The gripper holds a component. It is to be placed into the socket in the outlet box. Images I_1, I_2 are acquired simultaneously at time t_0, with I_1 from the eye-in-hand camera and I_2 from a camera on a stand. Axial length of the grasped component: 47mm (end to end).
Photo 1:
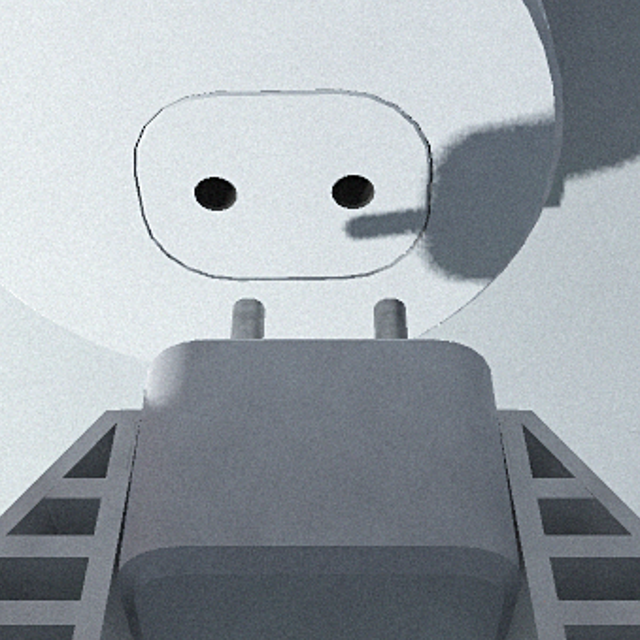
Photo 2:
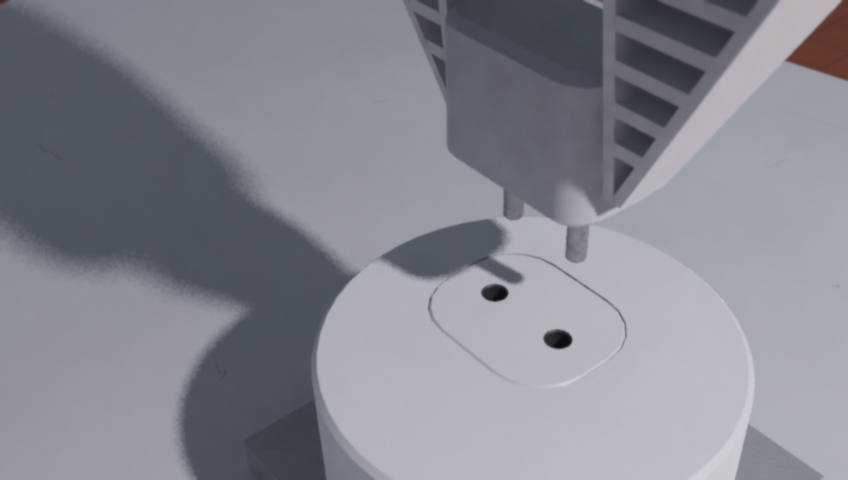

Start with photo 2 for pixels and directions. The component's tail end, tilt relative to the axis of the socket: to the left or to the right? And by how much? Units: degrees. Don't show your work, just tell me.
0°

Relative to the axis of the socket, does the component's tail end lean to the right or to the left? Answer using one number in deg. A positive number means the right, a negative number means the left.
0

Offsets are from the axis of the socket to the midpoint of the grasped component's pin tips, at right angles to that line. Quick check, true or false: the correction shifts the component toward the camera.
True

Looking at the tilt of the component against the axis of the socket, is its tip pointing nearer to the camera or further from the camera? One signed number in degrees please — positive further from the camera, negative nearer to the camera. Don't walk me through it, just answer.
-1

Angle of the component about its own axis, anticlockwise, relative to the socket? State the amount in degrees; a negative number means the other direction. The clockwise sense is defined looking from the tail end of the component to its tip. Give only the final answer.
-2
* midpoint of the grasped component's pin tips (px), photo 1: (319, 306)
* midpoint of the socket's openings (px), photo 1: (284, 193)
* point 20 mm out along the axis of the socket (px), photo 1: (278, 291)
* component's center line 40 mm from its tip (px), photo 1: (319, 565)
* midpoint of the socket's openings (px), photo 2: (525, 315)
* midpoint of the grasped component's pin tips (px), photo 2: (543, 236)
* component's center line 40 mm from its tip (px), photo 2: (553, 61)
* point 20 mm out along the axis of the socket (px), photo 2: (528, 239)
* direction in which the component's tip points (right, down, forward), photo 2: [0.03, 0.80, 0.59]
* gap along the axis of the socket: 13.3 mm
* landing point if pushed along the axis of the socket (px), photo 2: (541, 285)
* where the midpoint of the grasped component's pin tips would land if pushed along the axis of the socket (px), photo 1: (320, 243)

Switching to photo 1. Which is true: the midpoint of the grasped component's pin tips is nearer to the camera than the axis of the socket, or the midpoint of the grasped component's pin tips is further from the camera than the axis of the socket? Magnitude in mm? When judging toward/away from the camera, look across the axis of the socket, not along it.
further, 8.8 mm

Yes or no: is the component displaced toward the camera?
No
